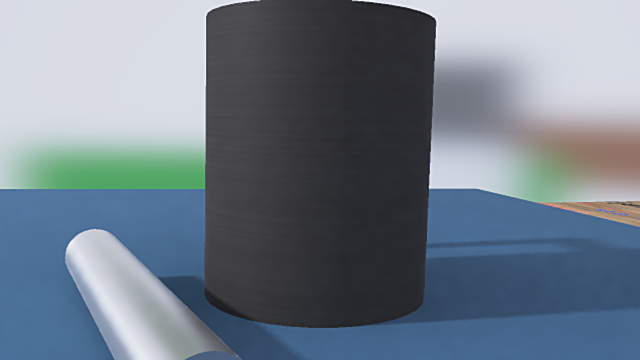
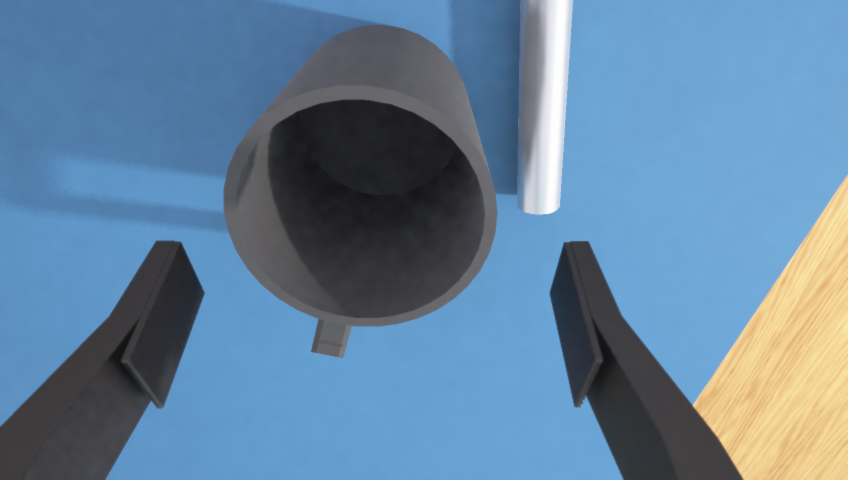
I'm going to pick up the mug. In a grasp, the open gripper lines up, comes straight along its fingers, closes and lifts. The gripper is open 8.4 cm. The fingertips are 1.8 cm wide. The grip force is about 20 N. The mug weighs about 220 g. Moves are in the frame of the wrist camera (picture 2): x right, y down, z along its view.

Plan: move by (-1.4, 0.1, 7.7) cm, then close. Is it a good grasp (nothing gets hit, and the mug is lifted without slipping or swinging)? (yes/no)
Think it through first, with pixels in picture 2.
Open fingertips: (246, 259) and (468, 259)
Their height above the table: 5.6 cm
Way in: clear.
The fingers overlap it by 3.6 cm from their tips.
Width at the pads: 2.7 cm
Once gripped, the pads press on it head-on.
Weight: about 220 g
Center of mass: (371, 167)
The pads can hold that.
Answer: yes

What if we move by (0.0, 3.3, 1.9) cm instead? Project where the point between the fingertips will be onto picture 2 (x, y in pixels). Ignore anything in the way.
(382, 386)

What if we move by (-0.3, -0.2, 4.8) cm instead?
(381, 253)

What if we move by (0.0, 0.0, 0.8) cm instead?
(378, 266)

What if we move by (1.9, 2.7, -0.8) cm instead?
(460, 391)

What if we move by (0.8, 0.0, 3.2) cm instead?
(412, 262)

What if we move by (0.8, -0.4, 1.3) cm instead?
(410, 250)

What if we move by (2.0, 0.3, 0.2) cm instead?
(461, 282)

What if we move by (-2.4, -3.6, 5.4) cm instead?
(318, 151)
